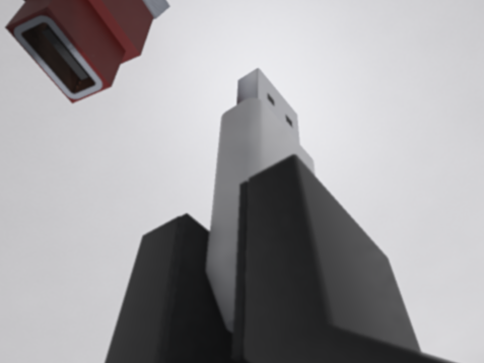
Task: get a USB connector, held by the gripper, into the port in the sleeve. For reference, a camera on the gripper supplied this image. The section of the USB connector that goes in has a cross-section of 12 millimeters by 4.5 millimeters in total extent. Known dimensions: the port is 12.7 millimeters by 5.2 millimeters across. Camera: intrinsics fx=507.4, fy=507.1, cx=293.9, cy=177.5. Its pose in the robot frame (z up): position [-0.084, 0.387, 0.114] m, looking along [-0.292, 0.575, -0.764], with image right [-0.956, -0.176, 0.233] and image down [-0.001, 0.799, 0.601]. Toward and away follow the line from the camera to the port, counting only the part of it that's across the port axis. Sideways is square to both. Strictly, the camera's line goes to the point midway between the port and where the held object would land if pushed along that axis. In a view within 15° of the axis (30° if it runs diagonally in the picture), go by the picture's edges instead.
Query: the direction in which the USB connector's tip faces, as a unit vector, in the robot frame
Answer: [-0.17, -0.11, -0.98]

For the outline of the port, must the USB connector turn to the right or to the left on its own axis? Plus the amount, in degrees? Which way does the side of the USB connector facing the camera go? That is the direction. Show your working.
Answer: Across its tip, its midline runs from (258, 103) to (279, 91)
Matched to the port, that would run from (256, 102) to (280, 93)
So it's rolled about 11° to the left
Answer: right, 11°

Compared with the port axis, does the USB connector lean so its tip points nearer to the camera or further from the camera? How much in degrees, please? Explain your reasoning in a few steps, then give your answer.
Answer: Tip at (268, 97)
10 mm back along its center line: (269, 132)
If it were straight, that would be at (269, 132)
The difference has a component of 0.0 px further from the camera
At about 5.15 px/mm, that's 0.0 / 5.15 = 0.0 mm
Its tail end leans asin(0.0 / 10) = 0° that way
Answer: 0°

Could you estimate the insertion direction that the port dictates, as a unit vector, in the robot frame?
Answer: [-0.17, -0.11, -0.98]

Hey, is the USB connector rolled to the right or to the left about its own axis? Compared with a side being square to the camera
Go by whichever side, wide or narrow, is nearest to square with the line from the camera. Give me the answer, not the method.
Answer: left

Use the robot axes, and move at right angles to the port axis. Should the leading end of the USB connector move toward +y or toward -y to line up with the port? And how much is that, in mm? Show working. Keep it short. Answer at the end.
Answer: Move to the right ≈ -34.3 mm, along [-0.97, 0.18, 0.14]
Move further from the camera ≈ 5.4 mm, along [0.16, 0.98, -0.14]
y: -34.3 × 0.18 + 5.4 × 0.98 = -0.9 mm
Answer: -y, 0.9 mm

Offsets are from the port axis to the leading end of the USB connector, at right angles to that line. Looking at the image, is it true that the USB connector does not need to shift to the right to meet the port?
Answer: Yes

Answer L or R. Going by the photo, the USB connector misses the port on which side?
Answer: R

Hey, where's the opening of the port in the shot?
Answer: (60, 59)

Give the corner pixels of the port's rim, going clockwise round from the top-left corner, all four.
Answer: (19, 33), (45, 20), (97, 84), (72, 95)

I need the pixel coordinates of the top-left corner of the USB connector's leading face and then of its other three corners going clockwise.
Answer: (236, 79), (258, 66), (298, 114), (277, 126)

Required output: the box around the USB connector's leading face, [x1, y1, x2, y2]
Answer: [236, 66, 298, 126]

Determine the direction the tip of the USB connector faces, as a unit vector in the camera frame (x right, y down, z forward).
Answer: [-0.05, -0.68, 0.73]

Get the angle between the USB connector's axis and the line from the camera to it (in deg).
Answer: 34°

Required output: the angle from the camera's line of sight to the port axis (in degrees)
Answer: 36°

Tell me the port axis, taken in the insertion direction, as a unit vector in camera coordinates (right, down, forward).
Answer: [-0.05, -0.68, 0.73]

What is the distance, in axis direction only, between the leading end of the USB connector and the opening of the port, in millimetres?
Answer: 1.7 mm

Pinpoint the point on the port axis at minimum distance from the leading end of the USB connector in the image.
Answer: (57, 65)

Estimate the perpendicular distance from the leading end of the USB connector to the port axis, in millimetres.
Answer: 34.7 mm
